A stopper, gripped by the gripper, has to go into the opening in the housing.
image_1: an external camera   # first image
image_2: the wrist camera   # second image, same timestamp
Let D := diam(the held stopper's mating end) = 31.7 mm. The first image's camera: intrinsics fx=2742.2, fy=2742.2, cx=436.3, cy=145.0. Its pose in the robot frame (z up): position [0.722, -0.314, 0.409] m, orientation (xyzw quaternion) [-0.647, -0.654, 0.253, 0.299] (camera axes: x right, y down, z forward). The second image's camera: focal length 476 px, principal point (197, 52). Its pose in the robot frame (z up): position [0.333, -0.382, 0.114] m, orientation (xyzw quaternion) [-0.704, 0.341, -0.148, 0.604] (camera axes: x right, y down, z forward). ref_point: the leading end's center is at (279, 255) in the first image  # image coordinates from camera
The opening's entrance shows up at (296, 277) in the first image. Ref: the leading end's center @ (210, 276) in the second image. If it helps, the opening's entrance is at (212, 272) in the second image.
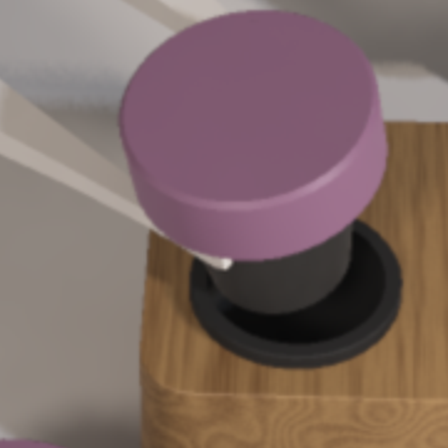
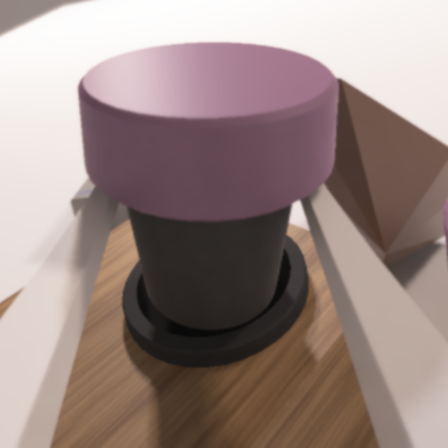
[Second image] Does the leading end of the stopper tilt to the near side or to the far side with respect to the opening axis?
Far side
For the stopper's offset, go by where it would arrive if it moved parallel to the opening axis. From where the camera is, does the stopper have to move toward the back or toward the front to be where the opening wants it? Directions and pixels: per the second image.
back
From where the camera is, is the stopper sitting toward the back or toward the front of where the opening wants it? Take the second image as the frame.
front
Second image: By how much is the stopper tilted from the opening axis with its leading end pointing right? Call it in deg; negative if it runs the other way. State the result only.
-10.2
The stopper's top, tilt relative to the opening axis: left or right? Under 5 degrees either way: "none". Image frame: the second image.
Right
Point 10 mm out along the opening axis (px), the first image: (297, 238)
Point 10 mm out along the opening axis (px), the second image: (202, 231)
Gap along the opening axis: 2.5 mm
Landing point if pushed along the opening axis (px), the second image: (213, 287)
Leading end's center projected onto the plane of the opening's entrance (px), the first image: (279, 265)
